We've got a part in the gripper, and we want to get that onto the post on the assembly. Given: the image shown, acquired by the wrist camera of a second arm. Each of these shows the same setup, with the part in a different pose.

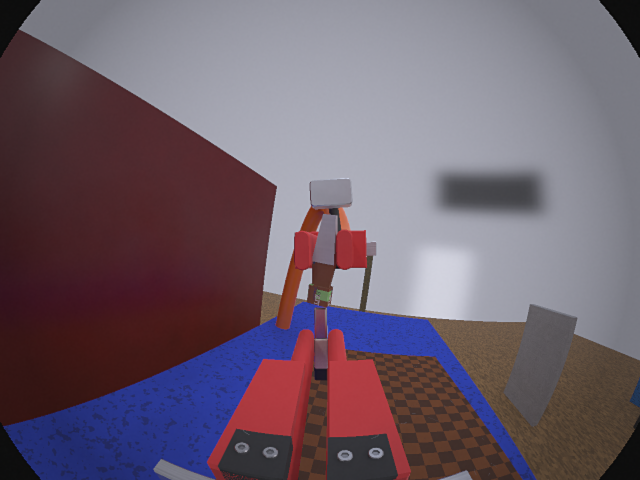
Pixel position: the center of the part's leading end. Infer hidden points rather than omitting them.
(318, 303)

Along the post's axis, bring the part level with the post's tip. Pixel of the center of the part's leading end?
(318, 307)

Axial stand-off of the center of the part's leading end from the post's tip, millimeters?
3 mm

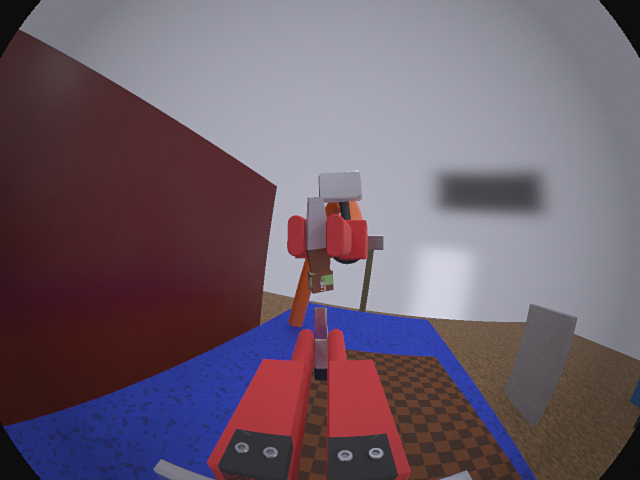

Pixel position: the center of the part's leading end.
(321, 289)

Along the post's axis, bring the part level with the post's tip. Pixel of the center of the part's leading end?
(321, 308)

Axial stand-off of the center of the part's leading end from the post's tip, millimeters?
12 mm

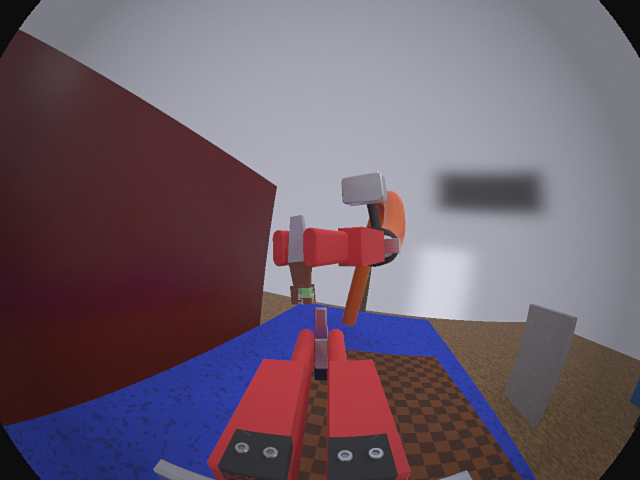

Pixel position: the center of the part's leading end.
(303, 303)

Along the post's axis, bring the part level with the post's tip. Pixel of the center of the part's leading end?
(303, 307)

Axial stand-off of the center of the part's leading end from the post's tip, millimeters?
3 mm

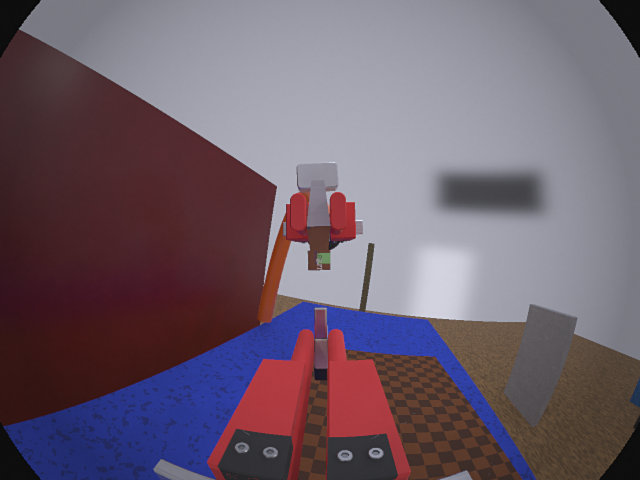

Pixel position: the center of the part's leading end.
(319, 269)

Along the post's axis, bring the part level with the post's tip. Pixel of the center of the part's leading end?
(320, 307)

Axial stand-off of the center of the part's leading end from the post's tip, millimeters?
25 mm

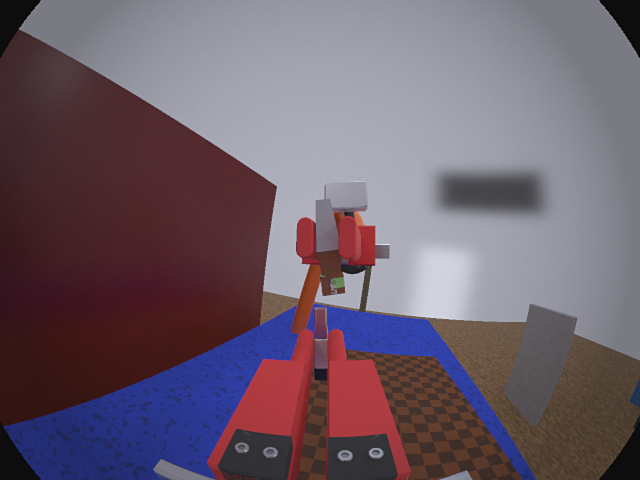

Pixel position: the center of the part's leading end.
(333, 292)

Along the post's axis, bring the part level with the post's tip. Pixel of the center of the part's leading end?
(333, 308)

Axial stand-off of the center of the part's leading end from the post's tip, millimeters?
11 mm
